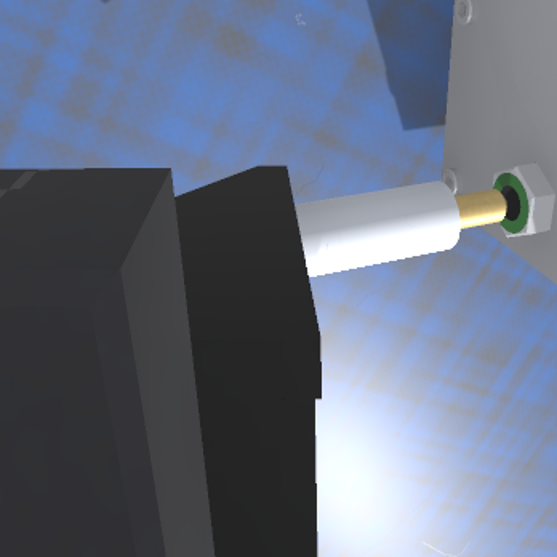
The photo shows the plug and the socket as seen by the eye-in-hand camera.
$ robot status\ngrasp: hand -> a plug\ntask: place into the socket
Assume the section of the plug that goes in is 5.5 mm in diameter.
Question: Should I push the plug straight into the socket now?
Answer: Yes. It's lined up and straight, so push it straight in.
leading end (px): (500, 204)
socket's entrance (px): (509, 203)
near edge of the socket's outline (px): (520, 201)
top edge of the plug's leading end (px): (498, 193)
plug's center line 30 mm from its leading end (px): (332, 235)
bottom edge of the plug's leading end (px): (502, 216)
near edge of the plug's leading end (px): (506, 203)
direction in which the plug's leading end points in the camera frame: [0.93, -0.17, 0.32]
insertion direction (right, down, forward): [0.93, -0.18, 0.32]
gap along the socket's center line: 1.8 mm
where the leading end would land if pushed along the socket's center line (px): (509, 202)
